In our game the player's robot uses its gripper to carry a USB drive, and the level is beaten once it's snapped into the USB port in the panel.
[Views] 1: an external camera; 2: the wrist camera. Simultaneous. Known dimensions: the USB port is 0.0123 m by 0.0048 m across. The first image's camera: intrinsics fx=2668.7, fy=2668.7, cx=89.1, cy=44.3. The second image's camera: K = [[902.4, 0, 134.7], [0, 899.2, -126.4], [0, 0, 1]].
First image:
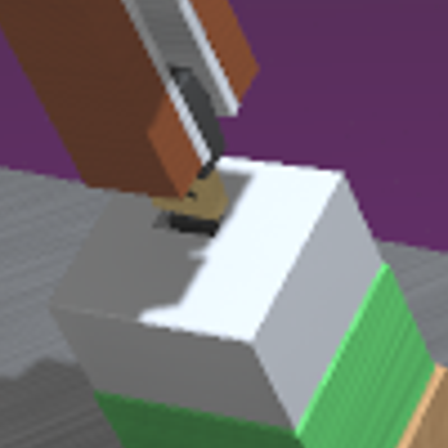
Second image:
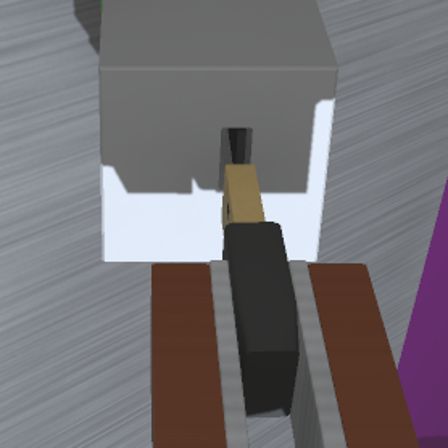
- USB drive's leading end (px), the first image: (191, 204)
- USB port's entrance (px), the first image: (188, 221)
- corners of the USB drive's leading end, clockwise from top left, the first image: (165, 188), (229, 201), (217, 222), (153, 208)
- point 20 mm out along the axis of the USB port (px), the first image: (146, 138)
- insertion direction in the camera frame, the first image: [0.36, 0.70, 0.62]
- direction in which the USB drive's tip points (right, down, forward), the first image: [0.26, 0.71, 0.66]
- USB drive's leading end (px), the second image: (237, 191)
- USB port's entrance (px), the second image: (235, 159)
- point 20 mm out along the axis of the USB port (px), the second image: (250, 262)
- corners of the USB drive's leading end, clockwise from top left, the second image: (224, 163), (255, 162), (249, 217), (220, 218)
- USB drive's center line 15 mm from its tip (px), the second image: (251, 278)
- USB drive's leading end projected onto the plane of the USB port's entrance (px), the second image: (234, 170)
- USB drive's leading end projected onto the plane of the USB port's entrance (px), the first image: (200, 222)

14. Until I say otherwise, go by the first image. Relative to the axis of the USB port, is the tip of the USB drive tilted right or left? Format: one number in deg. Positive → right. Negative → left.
-5

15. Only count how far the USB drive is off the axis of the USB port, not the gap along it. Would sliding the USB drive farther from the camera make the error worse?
No

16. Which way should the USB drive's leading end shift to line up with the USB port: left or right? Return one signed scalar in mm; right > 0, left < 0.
-2

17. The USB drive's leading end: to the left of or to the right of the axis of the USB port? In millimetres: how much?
right, 2 mm
